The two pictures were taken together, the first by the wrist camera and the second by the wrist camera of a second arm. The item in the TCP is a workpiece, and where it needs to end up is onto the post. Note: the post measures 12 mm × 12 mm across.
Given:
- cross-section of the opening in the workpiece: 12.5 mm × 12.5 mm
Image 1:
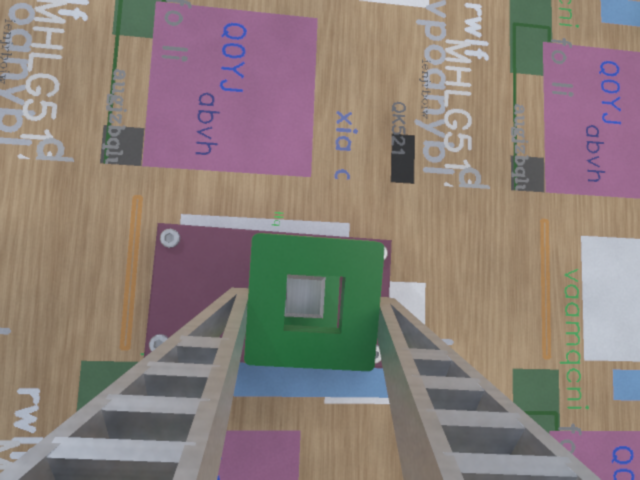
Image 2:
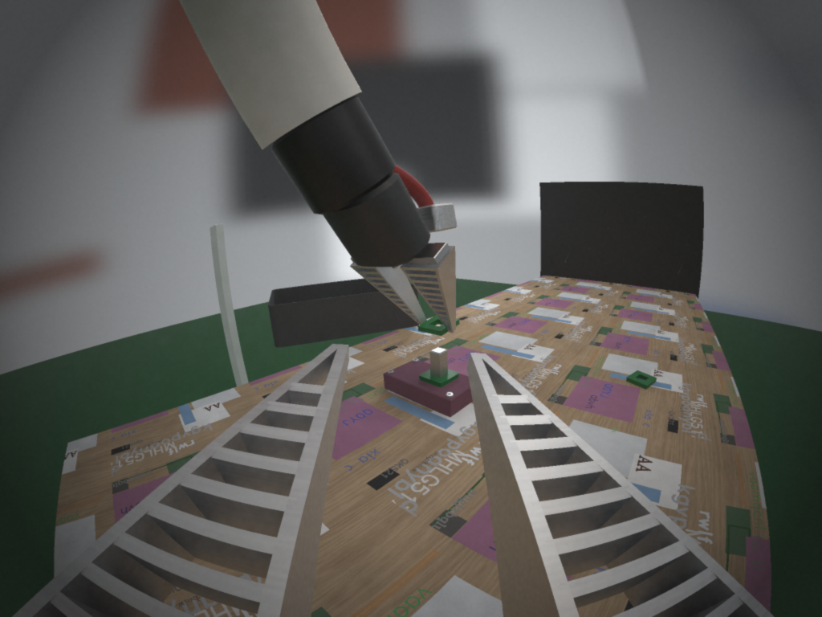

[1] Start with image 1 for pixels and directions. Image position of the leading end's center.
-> x=313, y=299
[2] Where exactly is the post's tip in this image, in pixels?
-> x=304, y=296
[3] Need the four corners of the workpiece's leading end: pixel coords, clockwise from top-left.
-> x=254, y=232, x=380, y=241, x=369, y=363, x=246, y=357
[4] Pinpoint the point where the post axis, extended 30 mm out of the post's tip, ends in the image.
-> x=313, y=303
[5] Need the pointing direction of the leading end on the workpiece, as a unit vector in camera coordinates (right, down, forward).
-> [-0.05, -0.06, 1.00]
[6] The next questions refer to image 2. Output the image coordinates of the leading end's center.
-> x=439, y=327
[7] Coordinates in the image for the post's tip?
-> x=438, y=350
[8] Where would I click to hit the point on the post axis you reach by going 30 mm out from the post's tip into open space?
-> x=438, y=319
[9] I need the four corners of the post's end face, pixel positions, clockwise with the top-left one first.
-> x=431, y=350, x=438, y=347, x=445, y=349, x=439, y=352
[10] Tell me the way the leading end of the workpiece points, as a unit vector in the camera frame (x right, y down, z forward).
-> [0.17, 0.93, 0.33]
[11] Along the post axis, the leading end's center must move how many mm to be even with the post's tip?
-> 22 mm
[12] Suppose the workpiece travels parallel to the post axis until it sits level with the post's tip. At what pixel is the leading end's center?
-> x=439, y=350
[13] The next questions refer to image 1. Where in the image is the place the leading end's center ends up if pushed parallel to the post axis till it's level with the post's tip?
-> x=306, y=294
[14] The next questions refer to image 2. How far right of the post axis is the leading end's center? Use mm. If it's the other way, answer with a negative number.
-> +1
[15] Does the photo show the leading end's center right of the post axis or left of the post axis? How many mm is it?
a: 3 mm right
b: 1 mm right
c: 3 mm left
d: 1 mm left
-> b
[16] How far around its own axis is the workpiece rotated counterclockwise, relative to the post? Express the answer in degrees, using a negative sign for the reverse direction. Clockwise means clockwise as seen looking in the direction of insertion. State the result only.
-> 0
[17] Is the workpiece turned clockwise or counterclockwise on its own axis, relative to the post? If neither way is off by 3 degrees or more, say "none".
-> none
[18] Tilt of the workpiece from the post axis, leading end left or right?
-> right
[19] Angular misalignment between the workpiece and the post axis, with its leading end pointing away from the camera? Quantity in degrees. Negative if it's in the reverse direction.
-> +5
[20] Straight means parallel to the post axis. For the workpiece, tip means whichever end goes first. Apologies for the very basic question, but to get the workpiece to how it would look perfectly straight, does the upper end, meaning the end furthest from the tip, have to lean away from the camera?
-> Yes
